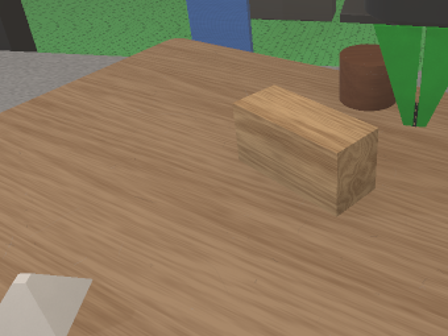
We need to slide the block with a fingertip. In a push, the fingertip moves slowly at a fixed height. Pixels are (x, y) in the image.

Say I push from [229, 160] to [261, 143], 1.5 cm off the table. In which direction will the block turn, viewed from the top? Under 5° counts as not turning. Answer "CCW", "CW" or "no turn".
CW
